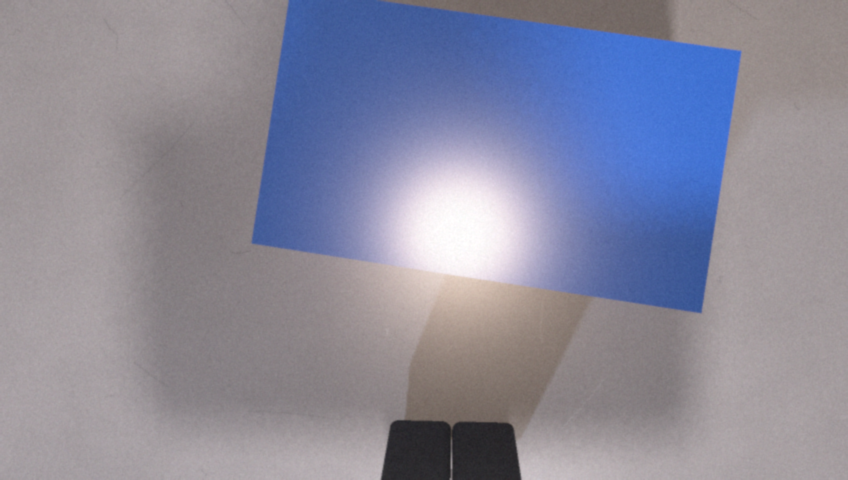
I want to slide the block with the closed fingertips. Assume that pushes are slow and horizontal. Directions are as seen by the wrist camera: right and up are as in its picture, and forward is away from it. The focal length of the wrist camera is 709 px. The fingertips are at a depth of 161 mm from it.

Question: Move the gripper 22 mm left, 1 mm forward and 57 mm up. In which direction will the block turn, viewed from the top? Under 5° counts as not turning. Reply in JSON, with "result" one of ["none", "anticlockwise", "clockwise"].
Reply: {"result": "clockwise"}
